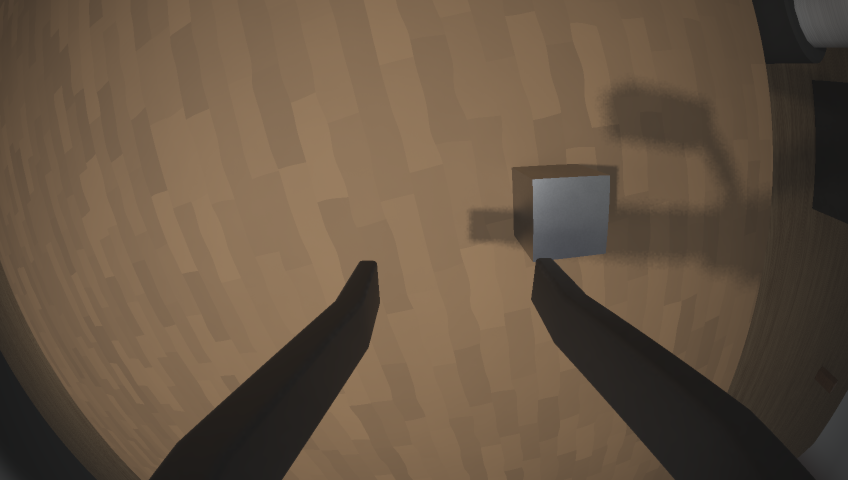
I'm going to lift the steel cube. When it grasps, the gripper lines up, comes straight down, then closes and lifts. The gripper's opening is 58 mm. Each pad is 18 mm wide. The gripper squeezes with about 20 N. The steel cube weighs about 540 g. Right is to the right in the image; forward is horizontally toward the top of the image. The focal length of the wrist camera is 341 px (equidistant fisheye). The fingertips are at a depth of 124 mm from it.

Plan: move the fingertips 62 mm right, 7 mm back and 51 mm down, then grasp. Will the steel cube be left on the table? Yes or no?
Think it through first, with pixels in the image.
Open fingertips: (511, 250) and (608, 248)
Their height above the table: 28 mm
Way in: clear.
The fingers overlap it by 13 mm from their tips.
Width at the pads: 41 mm
Once gripped, the pads press on it head-on.
Weight: about 540 g
Center of mass: (558, 208), 18 mm horizontally from the middle of where it's gripped
The pads can hold that.
Answer: No
